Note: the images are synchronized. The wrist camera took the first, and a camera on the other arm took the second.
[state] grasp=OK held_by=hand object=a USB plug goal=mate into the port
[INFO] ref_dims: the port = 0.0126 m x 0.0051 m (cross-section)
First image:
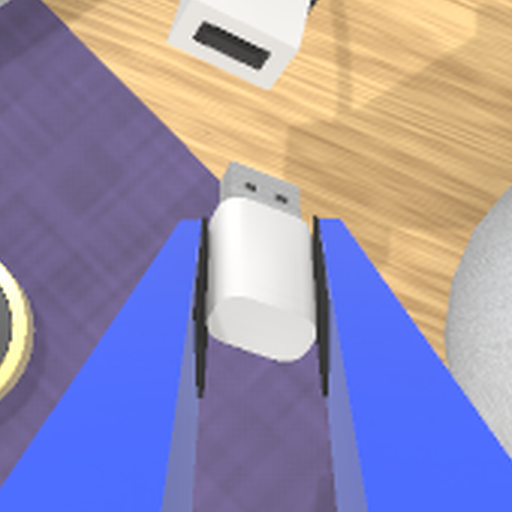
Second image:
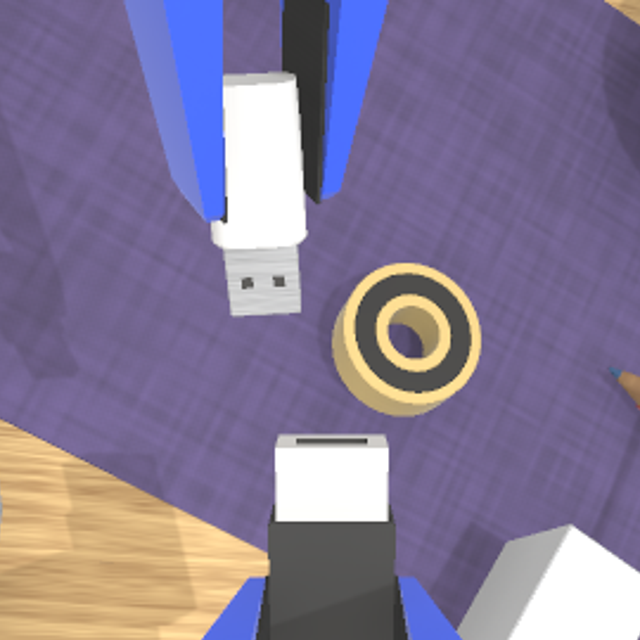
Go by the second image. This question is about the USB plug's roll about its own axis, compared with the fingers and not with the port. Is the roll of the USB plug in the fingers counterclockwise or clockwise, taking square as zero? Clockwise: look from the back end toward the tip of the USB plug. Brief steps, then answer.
Across its tip, its midline runs from (231, 311) to (301, 308)
Square in the fingers, that would run from (234, 317) to (297, 302)
So it's rolled about 26° clockwise
Answer: Clockwise

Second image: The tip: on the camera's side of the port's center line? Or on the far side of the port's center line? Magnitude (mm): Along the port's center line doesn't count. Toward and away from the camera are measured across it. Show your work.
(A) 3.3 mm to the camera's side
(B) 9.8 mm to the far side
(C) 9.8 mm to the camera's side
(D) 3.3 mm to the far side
The second image: tip at (266, 309), port at (331, 441)
The first image: tip at (259, 183), port at (231, 46)
Let g be the gap along the axis, d the offset away from the second image's camera, and s the offset to the right in the second image
s ≈ -11.1 mm
In the second image it looks 22.4 mm out along the axis: 0.98 g + 0.19 d + 0.01 s = 22.4
In the first image it looks 19.6 mm out along the axis: 0.71 g + 0.69 d - 0.13 s = 19.6
Solving: g = 22.3 mm, d = 3.3 mm
Answer: D

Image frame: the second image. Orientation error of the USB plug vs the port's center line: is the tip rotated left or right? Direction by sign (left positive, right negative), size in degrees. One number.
-3

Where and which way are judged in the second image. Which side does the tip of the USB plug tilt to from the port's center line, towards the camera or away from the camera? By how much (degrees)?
Away, 20°

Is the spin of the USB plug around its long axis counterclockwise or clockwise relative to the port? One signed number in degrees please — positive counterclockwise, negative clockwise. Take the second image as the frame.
+1
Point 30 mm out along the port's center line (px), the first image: (192, 182)
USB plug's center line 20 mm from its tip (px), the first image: (261, 260)
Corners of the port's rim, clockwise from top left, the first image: (203, 20), (272, 53), (259, 71), (191, 39)
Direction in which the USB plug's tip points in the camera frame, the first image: [-0.02, -0.62, 0.79]
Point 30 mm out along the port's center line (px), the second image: (331, 262)
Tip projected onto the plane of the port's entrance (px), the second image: (269, 438)
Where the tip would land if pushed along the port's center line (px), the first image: (283, 84)

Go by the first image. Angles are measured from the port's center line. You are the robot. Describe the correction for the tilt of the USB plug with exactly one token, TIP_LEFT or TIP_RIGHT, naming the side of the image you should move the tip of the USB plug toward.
TIP_RIGHT

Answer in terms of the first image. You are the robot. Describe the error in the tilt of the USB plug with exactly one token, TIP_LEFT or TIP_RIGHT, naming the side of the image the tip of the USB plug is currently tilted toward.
TIP_LEFT
